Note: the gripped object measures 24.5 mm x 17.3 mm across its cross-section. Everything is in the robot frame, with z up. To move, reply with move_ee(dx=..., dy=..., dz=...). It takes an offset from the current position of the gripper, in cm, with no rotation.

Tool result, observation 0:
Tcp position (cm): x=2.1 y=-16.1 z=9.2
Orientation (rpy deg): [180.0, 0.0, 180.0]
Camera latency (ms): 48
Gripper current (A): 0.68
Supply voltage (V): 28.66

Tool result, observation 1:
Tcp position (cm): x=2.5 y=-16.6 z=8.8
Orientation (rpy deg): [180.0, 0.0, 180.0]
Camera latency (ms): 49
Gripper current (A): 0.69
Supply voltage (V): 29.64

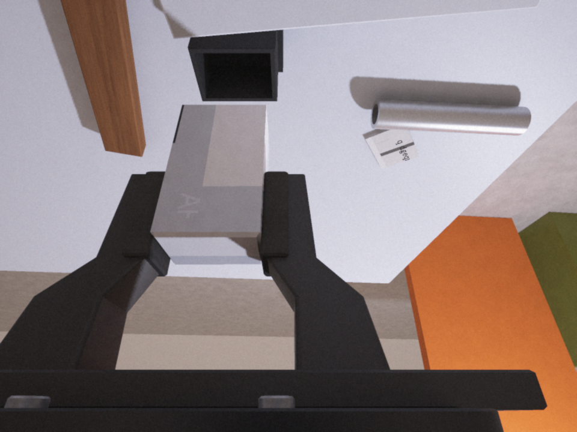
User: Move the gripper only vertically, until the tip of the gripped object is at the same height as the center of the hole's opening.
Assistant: move_ee(dx=0.0, dy=0.0, dz=-2.4)

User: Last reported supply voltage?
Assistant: 29.64 V

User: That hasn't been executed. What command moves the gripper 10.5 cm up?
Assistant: move_ee(dx=0.0, dy=0.0, dz=10.5)
